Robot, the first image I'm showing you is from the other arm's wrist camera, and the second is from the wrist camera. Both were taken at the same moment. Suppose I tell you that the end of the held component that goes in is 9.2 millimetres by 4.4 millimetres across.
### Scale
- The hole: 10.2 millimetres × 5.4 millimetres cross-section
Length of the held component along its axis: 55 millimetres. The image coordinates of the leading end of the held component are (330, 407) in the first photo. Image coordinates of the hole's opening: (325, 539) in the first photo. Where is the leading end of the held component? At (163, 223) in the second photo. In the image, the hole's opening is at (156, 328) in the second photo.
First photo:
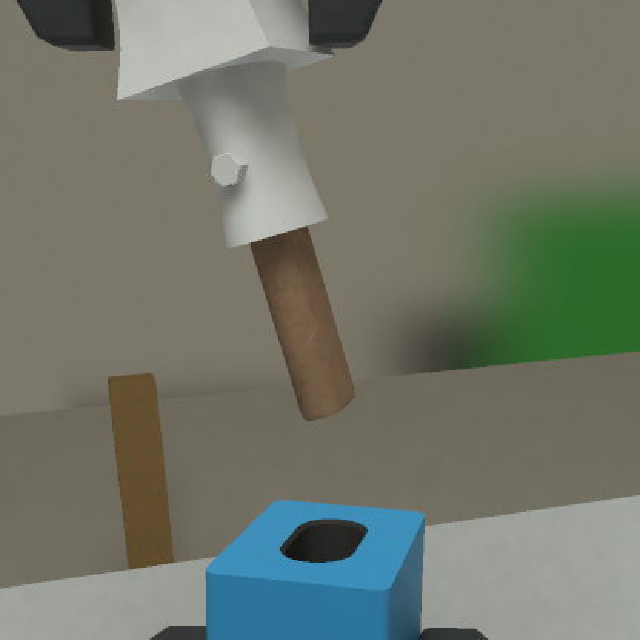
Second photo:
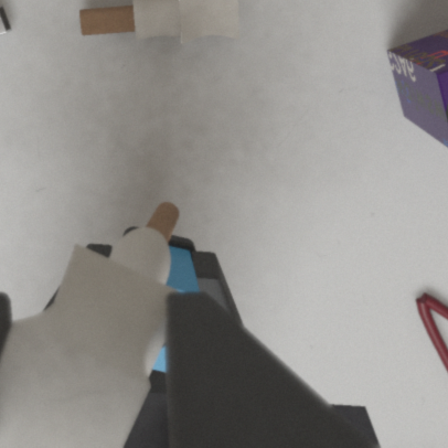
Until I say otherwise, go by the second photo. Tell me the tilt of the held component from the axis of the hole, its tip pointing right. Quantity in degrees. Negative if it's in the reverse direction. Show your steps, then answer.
Tip at (163, 223)
50 mm back along its center line: (70, 390)
If it were straight, that would be at (196, 397)
The difference has a component of 124.6 px left
At about 8.61 px/mm, that's 124.6 / 8.61 = 14.5 mm
Its back end leans asin(14.5 / 50) = 17° that way, so its tip points right
So: 17
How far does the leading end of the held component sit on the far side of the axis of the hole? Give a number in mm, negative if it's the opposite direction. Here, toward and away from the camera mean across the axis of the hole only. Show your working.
The second photo: tip at (163, 223), hole at (156, 328)
The first photo: tip at (330, 407), hole at (325, 539)
Let g be the gap along the axis, d the offset away from the second photo's camera, and s the offset to the right in the second photo
s ≈ 4.4 mm
In the second photo it looks -18.5 mm out along the axis: 0.53 g + 0.85 d - 0.02 s = -18.5
In the first photo it looks 14.1 mm out along the axis: 0.94 g - 0.33 d + 0.05 s = 14.1
Solving: g = 5.9 mm, d = -25.3 mm
So: -25.3
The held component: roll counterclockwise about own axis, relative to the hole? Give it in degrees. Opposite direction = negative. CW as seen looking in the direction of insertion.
-5
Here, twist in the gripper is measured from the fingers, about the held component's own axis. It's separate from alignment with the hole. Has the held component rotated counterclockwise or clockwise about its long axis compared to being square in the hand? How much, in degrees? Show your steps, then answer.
Across its tip, its midline runs from (153, 218) to (174, 227)
Square in the fingers, that would run from (152, 221) to (174, 224)
So it's rolled about 20° clockwise
So: Clockwise, 20°
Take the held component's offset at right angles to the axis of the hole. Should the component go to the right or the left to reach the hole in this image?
The left
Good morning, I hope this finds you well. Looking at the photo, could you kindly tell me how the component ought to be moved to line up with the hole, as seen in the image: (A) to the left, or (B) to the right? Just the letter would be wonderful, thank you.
A
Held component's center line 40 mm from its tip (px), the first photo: (217, 23)
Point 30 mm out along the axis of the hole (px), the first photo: (330, 164)
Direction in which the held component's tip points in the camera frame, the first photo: [0.27, 0.93, 0.23]
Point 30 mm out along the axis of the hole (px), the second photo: (168, 429)
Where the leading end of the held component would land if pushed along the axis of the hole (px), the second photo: (161, 211)
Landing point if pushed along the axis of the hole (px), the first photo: (329, 459)
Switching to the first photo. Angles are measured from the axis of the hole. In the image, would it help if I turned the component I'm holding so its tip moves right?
No
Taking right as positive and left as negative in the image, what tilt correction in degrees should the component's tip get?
-17°
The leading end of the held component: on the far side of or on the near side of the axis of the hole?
Far side
